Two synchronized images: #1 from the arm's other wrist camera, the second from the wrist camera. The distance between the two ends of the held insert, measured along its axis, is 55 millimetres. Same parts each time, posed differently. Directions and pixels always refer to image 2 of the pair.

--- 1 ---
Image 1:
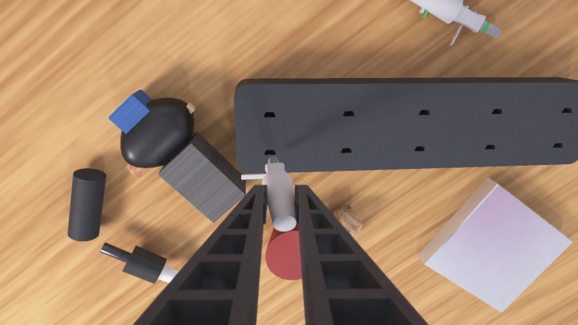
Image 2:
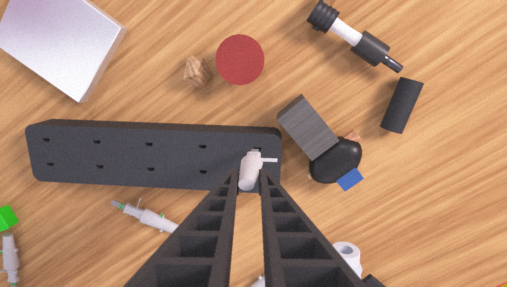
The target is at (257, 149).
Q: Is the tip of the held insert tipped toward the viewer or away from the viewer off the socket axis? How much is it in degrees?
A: Away, 2°

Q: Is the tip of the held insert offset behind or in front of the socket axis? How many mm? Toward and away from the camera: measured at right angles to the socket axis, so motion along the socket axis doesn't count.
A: In front, 1 mm

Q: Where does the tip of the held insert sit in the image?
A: (255, 149)

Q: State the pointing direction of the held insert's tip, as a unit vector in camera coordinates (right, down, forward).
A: [0.08, -0.24, 0.97]

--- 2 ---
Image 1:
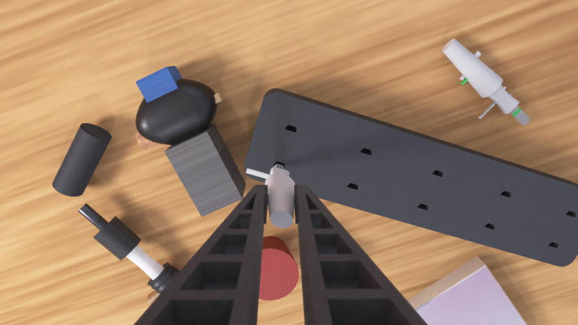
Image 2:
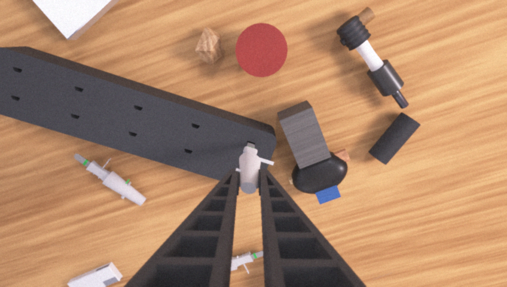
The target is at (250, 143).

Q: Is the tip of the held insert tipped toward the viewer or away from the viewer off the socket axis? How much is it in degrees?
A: 0°

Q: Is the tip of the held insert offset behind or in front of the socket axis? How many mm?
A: 0 mm

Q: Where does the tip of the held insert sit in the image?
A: (250, 144)

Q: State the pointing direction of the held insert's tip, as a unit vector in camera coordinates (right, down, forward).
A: [0.02, -0.32, 0.95]

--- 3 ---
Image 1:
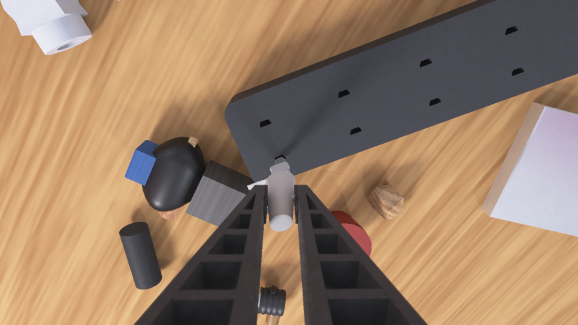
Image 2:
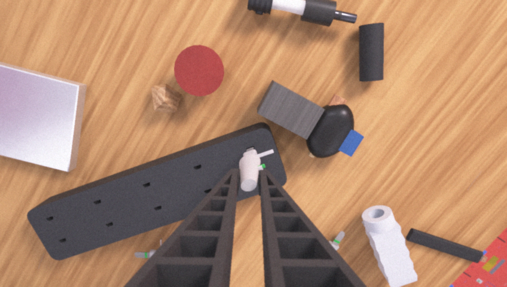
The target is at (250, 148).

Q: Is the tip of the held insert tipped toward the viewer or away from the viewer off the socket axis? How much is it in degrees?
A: 0°

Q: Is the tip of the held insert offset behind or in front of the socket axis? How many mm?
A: 0 mm

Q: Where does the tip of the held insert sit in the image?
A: (250, 148)

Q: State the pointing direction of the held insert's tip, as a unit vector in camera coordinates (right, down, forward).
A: [0.01, -0.25, 0.97]

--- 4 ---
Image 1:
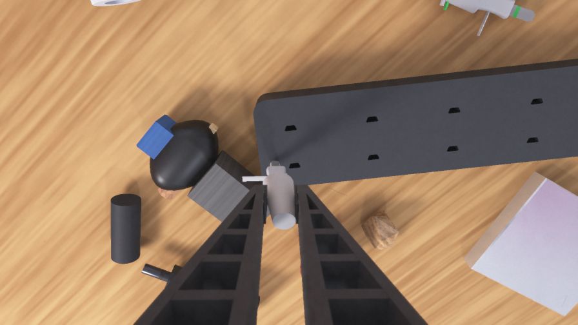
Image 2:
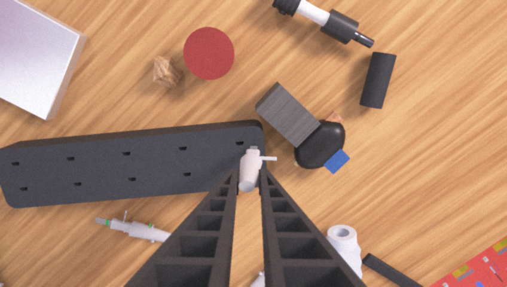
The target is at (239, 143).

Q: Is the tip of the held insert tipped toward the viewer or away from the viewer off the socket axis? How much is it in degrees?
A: Toward, 1°

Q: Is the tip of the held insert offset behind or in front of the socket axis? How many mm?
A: Behind, 1 mm

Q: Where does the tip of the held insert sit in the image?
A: (254, 146)

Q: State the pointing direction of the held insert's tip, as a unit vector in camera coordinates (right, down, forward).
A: [0.07, -0.29, 0.96]
